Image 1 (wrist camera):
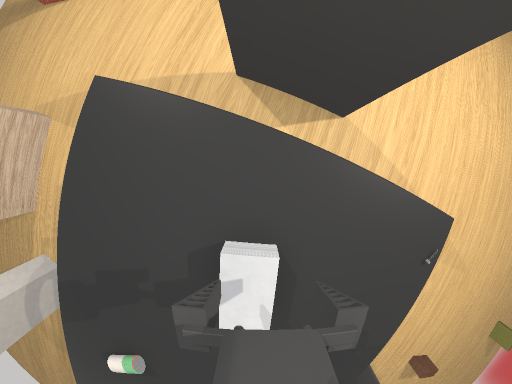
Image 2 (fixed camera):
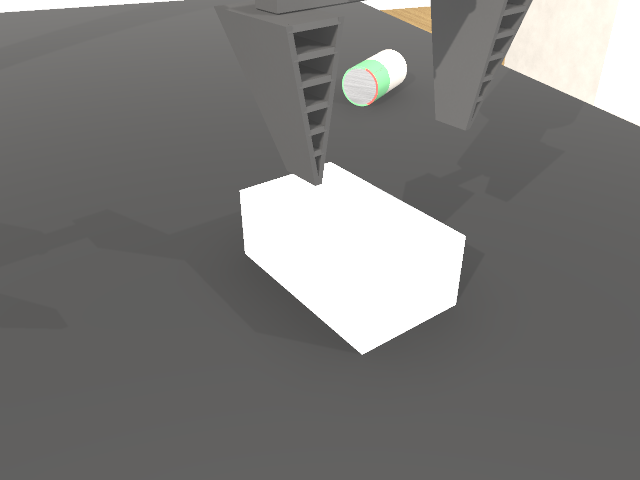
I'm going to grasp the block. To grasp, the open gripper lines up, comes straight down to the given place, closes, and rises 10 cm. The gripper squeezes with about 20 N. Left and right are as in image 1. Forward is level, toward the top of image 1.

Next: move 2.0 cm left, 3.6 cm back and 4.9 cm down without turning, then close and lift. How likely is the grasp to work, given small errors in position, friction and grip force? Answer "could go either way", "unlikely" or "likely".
could go either way
